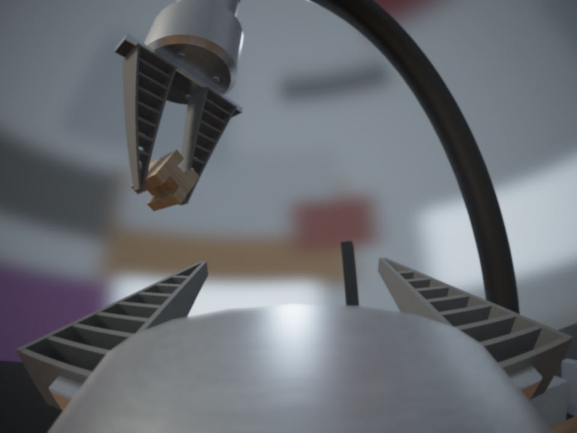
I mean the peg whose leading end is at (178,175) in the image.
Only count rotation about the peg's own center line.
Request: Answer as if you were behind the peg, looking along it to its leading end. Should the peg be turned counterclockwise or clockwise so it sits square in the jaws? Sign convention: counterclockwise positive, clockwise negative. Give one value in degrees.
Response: -30
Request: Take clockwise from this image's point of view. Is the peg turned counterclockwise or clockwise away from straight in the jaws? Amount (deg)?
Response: clockwise, 30°
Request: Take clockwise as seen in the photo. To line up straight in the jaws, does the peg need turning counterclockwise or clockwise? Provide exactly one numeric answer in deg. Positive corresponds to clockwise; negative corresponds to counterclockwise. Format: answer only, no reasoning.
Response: -30
